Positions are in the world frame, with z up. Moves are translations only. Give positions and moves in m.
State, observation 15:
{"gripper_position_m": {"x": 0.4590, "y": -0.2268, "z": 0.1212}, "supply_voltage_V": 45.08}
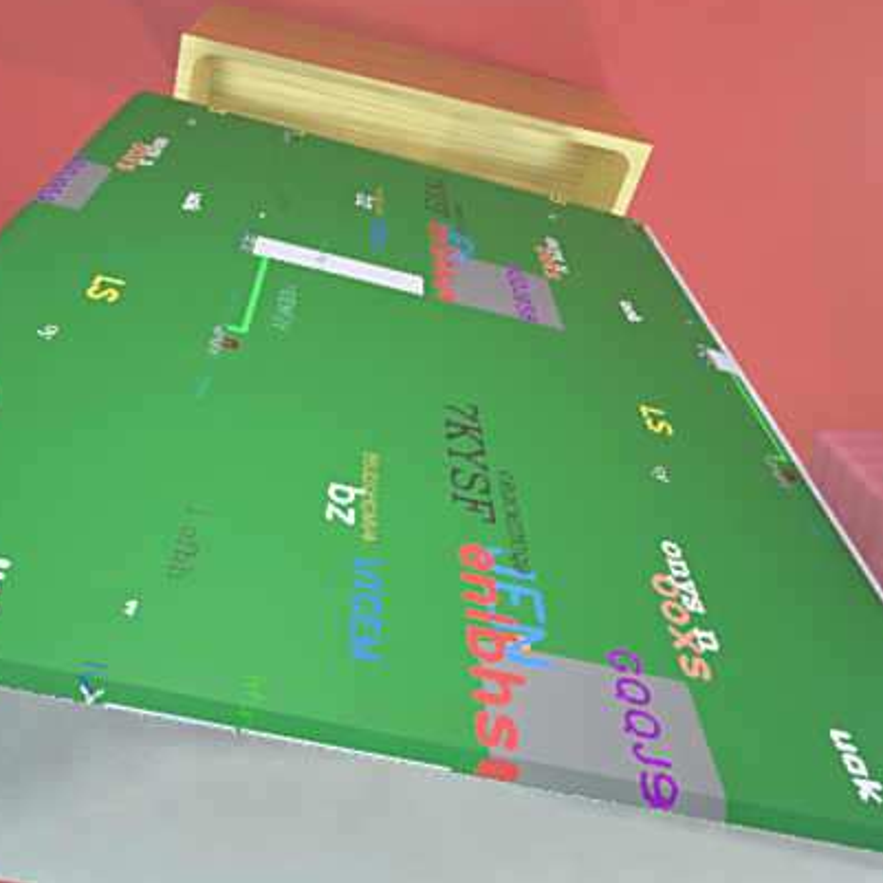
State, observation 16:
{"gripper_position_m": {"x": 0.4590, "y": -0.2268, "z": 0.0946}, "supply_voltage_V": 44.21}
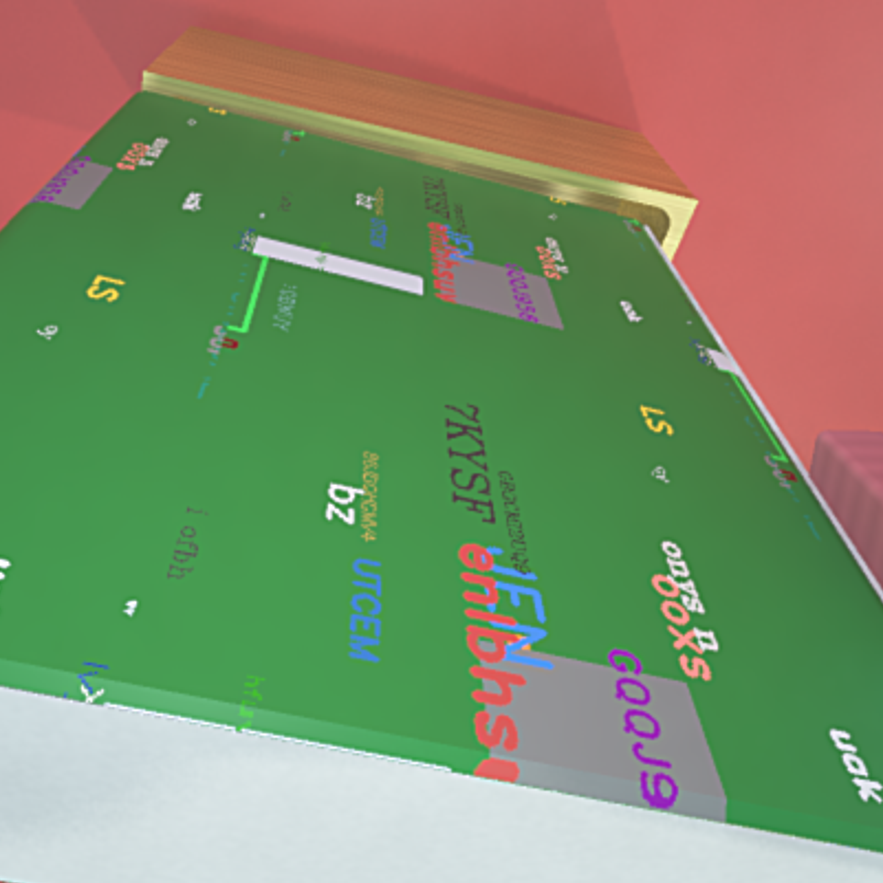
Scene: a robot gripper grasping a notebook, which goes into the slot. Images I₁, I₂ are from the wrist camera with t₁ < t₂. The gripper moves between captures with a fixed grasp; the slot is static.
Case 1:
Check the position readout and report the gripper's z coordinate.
0.0946

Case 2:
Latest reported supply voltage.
44.21 V

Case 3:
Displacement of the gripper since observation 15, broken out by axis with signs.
{"x": 0.0000, "y": 0.0000, "z": -0.0266}
